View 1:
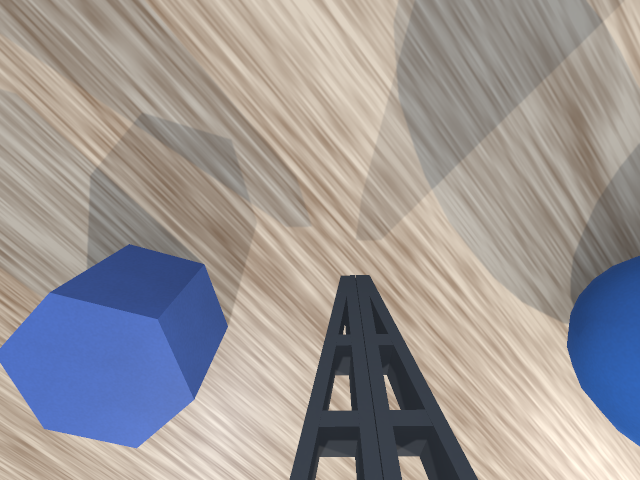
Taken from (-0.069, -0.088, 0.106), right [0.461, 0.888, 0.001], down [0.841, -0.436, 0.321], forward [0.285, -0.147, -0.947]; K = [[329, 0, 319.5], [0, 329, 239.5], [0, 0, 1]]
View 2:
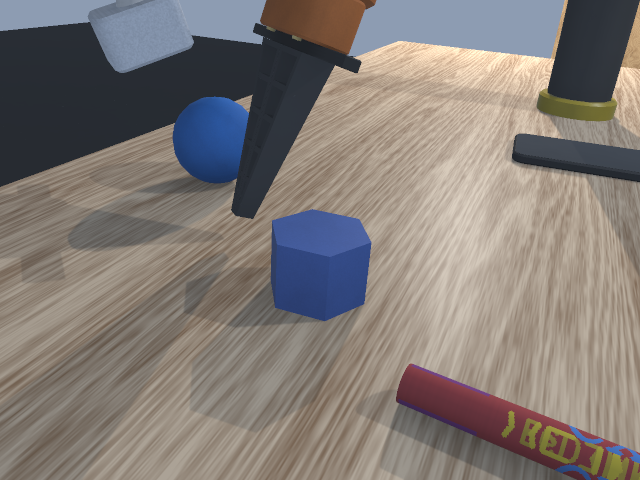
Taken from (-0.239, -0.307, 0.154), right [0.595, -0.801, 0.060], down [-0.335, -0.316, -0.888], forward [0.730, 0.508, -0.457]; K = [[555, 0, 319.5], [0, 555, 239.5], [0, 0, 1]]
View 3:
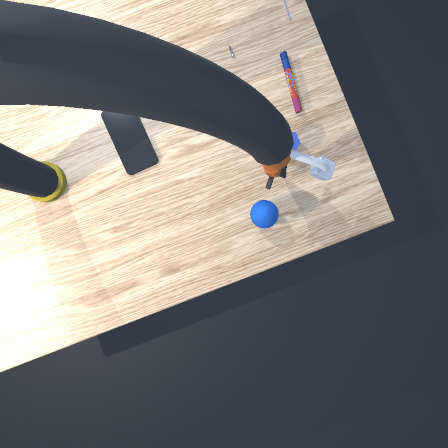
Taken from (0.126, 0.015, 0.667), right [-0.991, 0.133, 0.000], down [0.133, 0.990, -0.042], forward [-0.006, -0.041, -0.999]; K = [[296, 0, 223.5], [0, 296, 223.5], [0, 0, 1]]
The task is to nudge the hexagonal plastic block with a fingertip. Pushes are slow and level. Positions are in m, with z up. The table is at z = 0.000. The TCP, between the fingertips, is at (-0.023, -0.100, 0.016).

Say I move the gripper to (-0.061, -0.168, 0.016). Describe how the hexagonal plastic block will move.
It slides, and turns counterclockwise by about 30° (seen from above).

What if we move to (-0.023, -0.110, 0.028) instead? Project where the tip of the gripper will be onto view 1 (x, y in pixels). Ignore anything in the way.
(325, 325)

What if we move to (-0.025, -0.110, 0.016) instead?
(321, 296)

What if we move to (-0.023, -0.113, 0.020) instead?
(315, 313)
